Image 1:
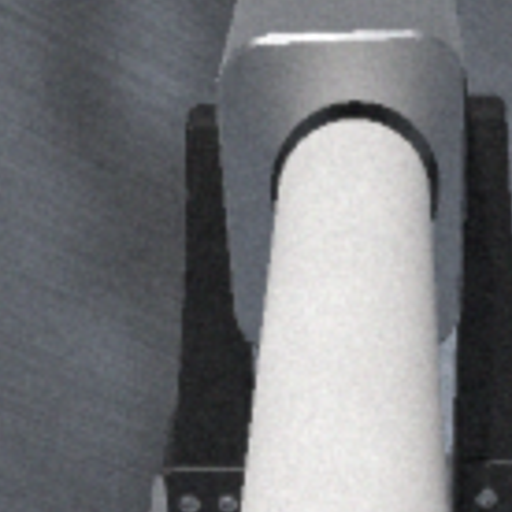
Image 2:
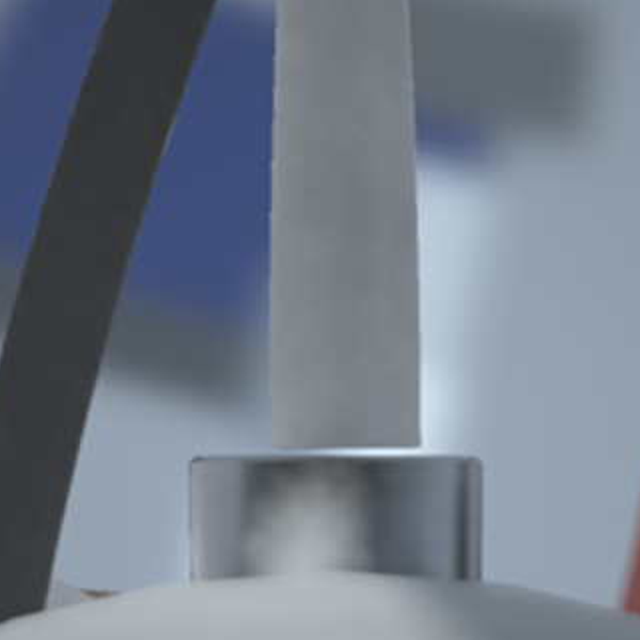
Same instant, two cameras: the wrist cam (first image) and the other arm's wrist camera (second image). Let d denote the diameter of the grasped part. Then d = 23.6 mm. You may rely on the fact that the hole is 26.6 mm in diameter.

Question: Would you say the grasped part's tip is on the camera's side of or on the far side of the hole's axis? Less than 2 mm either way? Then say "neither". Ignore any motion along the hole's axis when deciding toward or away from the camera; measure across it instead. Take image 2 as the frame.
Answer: neither
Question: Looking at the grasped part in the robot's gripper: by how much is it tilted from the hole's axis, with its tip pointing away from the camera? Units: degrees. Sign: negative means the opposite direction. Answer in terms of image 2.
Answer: 2
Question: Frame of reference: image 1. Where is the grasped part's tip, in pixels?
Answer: [353, 198]
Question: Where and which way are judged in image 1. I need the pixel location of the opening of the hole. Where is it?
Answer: [355, 191]
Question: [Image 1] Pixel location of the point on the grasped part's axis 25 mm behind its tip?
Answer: [351, 272]
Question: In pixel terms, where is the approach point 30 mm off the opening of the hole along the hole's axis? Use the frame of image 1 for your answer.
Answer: [353, 271]
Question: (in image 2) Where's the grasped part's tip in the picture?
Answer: [345, 448]
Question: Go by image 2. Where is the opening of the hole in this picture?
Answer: [346, 461]
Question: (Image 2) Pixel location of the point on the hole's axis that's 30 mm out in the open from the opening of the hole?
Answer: [346, 275]
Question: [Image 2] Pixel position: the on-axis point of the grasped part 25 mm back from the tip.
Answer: [344, 290]
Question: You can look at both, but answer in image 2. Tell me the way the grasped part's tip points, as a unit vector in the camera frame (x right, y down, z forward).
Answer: [0.00, 1.00, 0.05]
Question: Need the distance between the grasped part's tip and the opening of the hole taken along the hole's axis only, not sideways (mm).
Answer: 2
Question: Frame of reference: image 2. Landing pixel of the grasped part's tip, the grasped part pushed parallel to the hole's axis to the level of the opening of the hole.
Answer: [345, 461]
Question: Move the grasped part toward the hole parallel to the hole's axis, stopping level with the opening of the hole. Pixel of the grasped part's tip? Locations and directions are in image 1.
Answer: [354, 193]
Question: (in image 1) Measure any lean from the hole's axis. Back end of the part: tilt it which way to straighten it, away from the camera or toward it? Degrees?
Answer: Toward the camera, 2°
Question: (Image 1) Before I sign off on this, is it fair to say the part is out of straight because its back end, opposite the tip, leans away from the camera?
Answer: Yes
